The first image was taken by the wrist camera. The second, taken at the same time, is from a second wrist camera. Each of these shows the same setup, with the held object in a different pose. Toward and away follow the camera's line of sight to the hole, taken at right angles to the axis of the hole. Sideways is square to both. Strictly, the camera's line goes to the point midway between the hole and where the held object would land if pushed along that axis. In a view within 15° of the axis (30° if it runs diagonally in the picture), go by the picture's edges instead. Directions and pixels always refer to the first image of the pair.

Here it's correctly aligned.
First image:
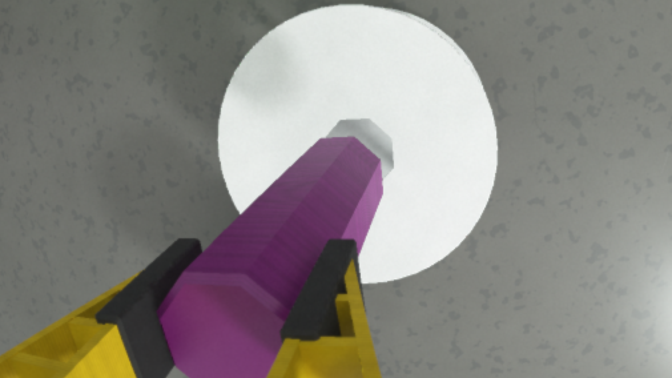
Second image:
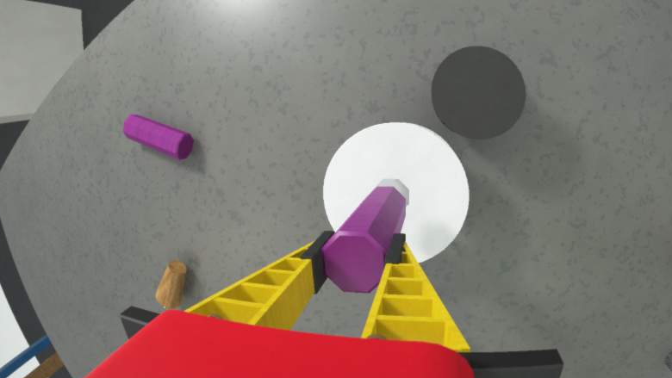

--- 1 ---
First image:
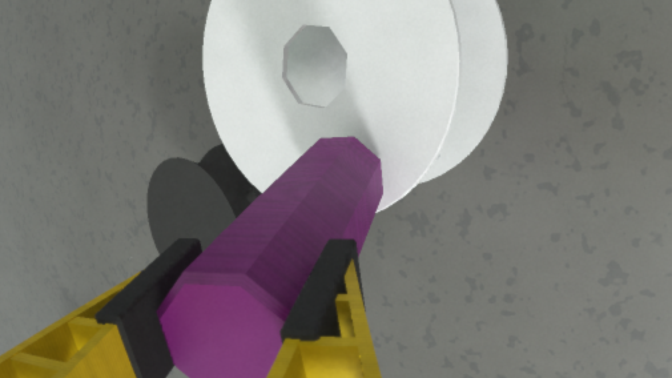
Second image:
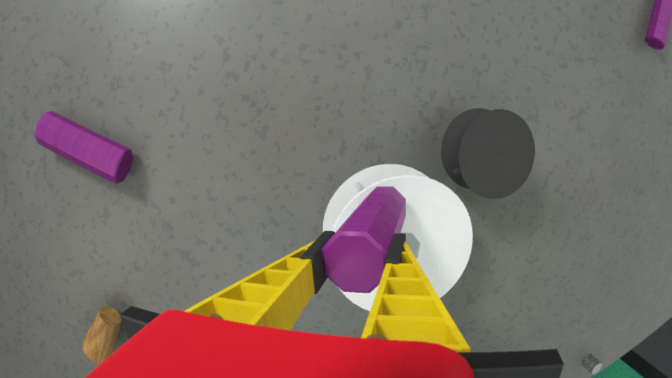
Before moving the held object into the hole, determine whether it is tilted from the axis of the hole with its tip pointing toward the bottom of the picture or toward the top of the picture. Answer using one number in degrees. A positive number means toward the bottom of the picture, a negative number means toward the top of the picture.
-7
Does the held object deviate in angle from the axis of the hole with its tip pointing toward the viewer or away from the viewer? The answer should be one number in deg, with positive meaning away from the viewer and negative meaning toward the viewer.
21
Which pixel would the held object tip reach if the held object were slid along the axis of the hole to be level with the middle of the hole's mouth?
[350, 173]
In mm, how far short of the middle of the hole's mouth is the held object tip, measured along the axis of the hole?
4 mm

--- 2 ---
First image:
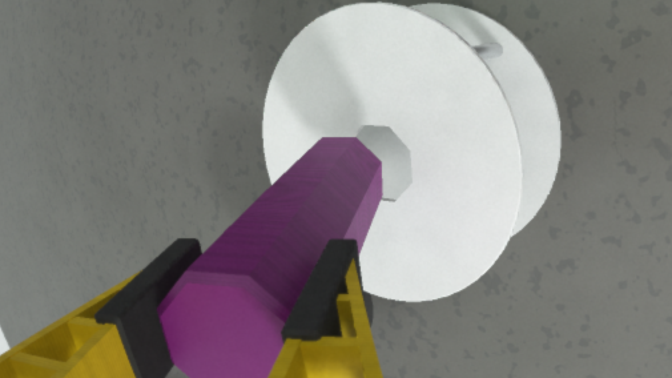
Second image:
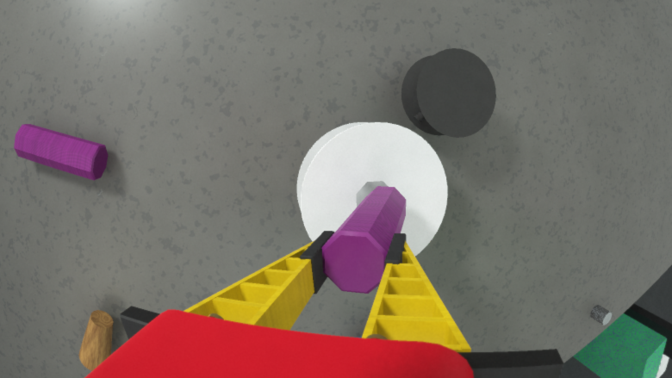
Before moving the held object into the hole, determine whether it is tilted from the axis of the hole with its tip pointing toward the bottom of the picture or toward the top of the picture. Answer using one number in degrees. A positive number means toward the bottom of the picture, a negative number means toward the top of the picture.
-11
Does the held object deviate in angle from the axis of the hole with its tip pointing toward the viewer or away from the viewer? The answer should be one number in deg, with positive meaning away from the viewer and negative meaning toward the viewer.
23
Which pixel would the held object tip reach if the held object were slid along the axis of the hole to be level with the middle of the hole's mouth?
[372, 162]
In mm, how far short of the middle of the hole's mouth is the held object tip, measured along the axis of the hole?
15 mm

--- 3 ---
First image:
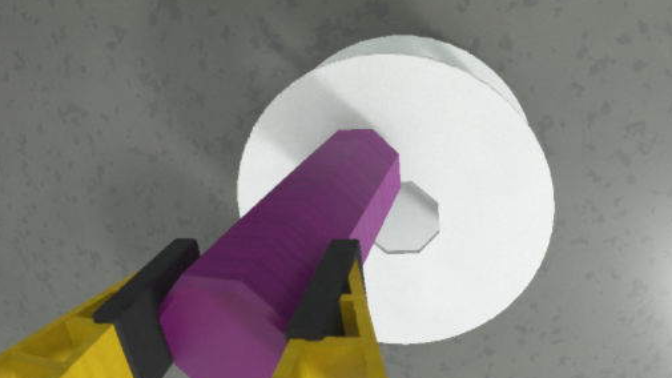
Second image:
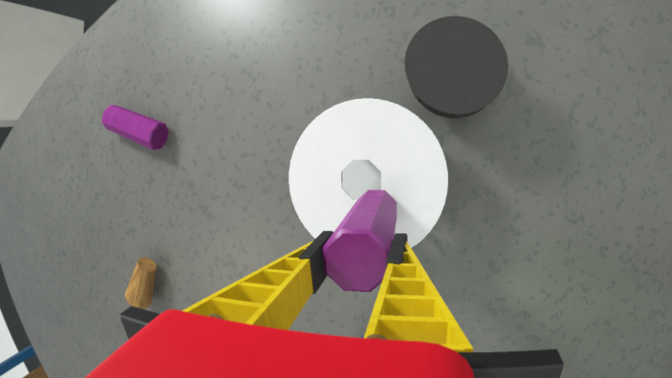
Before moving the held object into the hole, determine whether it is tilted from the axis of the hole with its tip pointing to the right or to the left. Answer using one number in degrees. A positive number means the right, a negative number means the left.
5
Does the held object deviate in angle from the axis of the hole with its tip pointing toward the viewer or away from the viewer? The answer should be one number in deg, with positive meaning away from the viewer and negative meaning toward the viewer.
1
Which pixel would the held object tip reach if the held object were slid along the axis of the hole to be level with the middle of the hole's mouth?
[360, 166]
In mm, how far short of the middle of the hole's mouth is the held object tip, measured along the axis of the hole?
2 mm

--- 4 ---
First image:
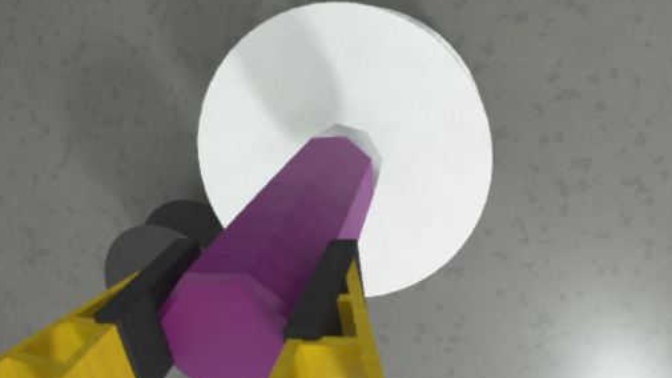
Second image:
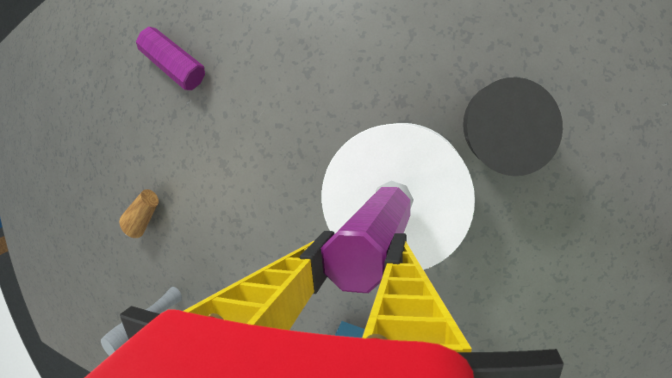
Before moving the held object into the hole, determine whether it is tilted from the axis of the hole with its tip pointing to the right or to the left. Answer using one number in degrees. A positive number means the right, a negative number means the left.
-2
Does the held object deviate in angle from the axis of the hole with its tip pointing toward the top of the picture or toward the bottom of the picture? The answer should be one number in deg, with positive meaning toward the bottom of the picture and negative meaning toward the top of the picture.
-1
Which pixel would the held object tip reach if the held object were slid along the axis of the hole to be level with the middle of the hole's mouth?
[342, 163]
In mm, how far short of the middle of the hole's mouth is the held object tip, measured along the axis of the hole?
13 mm
